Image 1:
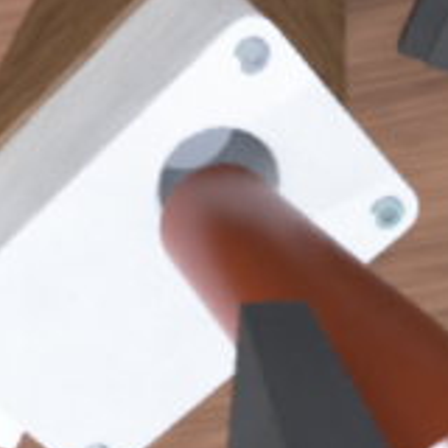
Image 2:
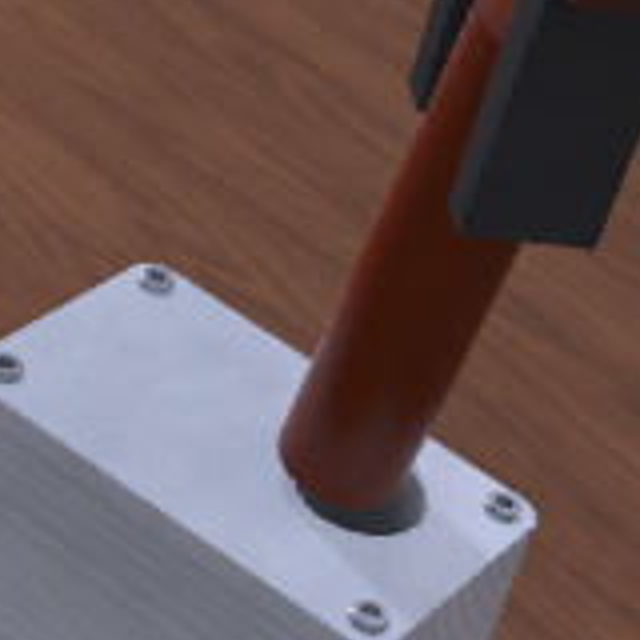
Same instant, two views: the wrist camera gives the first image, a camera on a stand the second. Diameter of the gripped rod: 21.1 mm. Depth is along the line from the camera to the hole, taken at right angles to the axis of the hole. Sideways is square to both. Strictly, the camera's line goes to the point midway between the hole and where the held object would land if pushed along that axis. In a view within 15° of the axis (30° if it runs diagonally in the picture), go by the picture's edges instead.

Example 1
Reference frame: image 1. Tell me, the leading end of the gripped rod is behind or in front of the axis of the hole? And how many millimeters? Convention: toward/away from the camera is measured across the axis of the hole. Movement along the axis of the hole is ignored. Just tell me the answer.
behind, 3.5 mm

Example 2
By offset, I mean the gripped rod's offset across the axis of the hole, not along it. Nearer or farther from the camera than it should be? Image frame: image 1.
farther

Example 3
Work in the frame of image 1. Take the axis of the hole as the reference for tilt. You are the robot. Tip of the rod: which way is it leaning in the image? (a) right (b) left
b

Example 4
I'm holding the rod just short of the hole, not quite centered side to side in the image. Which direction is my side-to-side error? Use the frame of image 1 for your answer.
Leftward.

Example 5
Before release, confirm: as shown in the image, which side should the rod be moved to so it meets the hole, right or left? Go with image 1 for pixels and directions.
Right
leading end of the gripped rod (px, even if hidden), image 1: (214, 219)
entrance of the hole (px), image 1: (219, 189)
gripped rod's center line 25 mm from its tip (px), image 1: (261, 269)
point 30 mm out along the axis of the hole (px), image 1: (253, 254)
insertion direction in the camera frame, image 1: [-0.07, -0.52, 0.85]
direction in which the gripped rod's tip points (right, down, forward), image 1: [-0.20, -0.47, 0.86]
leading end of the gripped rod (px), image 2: (337, 466)
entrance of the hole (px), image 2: (362, 486)
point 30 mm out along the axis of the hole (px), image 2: (413, 337)
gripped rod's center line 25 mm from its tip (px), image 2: (389, 356)
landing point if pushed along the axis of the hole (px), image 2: (333, 479)
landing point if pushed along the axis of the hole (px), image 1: (211, 214)

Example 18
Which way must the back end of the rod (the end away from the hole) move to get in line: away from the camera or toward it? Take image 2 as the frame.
Away from the camera
